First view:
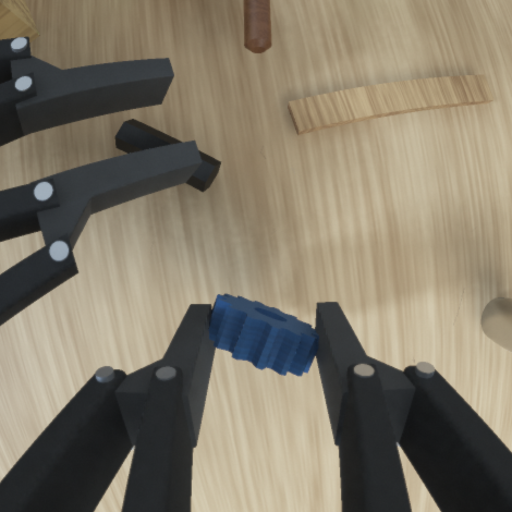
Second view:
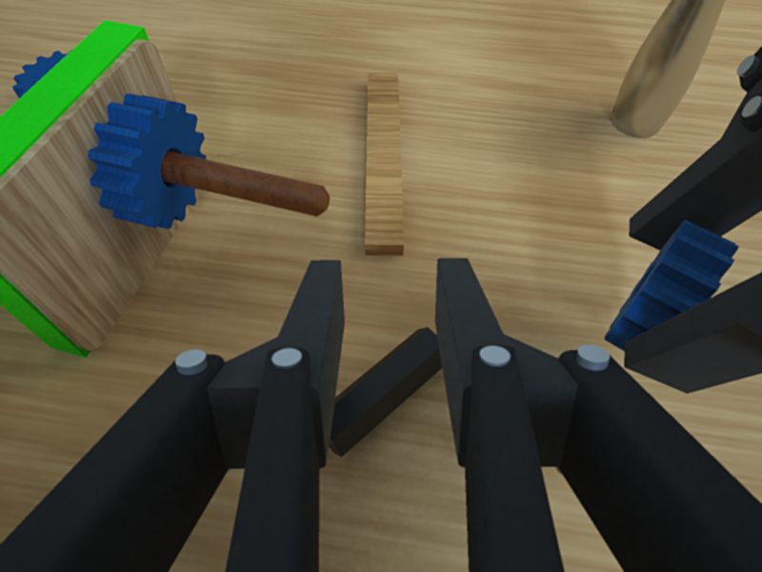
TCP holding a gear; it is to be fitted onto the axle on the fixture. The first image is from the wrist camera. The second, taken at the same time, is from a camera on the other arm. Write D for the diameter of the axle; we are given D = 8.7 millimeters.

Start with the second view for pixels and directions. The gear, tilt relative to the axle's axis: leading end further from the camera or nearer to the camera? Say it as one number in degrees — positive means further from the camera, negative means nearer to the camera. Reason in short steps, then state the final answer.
If it were straight, the gear would be seen about 108° from end-on
It's seen about 93° from end-on
Its rear end leans 108 - 93 = 15° nearer to the camera, so its leading end points further from the camera
Answer: +15
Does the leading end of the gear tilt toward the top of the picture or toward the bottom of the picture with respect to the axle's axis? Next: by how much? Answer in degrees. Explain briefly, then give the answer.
Leading end at (642, 281)
10 mm back along its center line: (680, 301)
If it were straight, that would be at (683, 290)
The difference has a component of 11.0 px toward the bottom of the picture
At about 3.96 px/mm, that's 11.0 / 3.96 = 2.8 mm
Its rear end leans asin(2.8 / 10) = 16° that way, so its leading end points toward the top of the picture
Answer: up, 16 degrees
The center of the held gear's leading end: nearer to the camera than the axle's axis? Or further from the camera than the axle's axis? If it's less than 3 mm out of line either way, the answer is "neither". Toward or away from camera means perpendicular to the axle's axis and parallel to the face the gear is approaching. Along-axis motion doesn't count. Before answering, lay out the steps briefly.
The second view: leading end at (642, 281), axle at (326, 202)
The first view: leading end at (270, 314), axle at (258, 50)
Let g be the gap along the axis, d the offset away from the second view's camera, and s the offset downward in the second view
s ≈ 1.7 mm
In the second view it looks 83.8 mm out along the axis: 0.96 g + 0.28 d = 83.8
In the first view it looks 2.2 mm across the axis (right is positive): 0.63 d - 0.77 s = 2.2
Solving: g = 85.7 mm, d = 5.6 mm
Answer: further
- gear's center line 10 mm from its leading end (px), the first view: (259, 343)
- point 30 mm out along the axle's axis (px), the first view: (260, 134)
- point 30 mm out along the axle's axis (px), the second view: (433, 227)
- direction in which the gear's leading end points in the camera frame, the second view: [-0.79, -0.52, 0.34]
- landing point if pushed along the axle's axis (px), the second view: (331, 209)
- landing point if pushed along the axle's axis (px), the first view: (265, 57)
